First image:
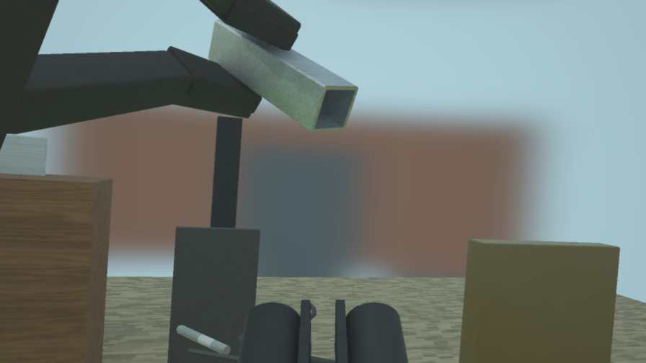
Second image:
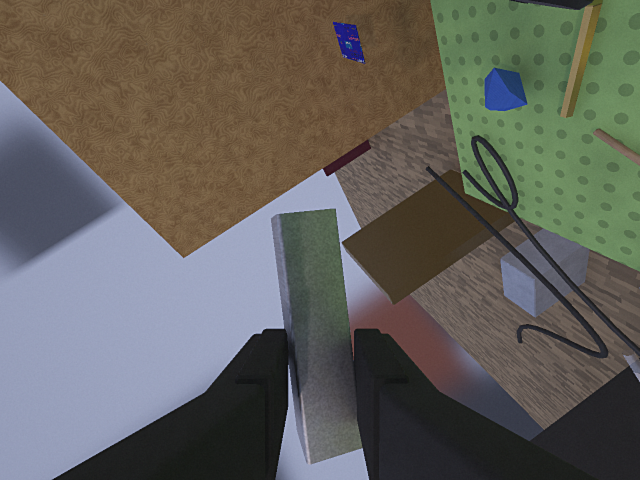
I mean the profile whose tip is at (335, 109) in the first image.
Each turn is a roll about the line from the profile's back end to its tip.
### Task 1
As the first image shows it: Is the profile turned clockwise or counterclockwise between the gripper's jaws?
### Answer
counterclockwise
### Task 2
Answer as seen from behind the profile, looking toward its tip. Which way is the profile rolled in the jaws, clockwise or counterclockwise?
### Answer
clockwise
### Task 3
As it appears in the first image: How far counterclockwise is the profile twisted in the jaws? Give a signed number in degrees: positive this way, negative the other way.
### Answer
14
